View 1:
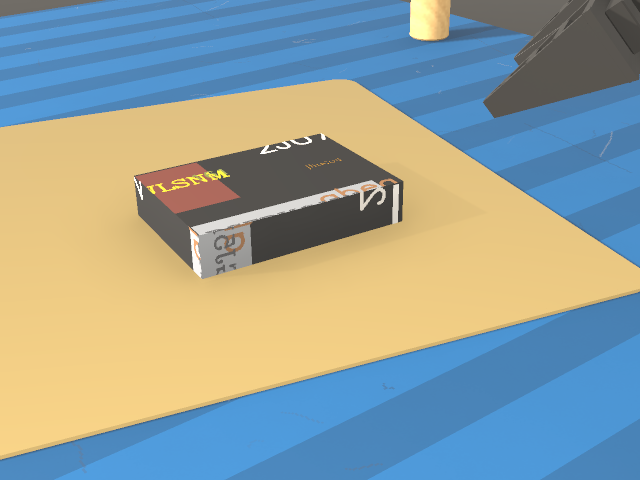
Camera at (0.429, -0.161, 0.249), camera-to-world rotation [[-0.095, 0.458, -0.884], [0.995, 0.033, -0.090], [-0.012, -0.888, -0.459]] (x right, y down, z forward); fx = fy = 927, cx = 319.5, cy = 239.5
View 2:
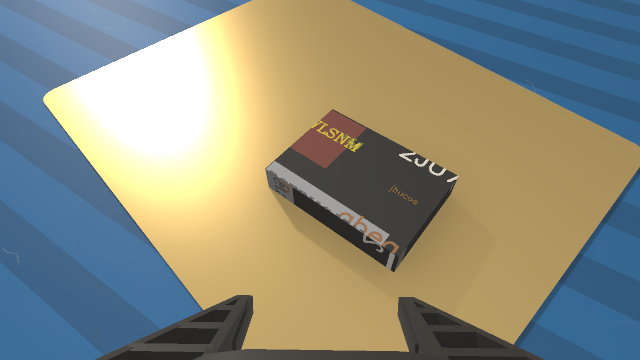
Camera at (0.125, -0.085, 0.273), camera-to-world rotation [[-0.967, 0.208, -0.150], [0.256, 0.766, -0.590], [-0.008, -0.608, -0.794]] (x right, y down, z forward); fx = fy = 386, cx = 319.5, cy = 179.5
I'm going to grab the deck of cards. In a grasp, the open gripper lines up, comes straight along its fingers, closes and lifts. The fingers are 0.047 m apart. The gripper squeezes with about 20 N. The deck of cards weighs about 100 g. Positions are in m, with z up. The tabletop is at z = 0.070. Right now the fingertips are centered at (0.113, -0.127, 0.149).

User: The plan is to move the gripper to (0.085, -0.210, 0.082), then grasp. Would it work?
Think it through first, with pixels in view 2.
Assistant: Open fingertips: (294, 198) and (372, 199)
Their height above the table: 0.012 m
Way in: a finger hits the deck of cards at (382, 211).
Answer: No
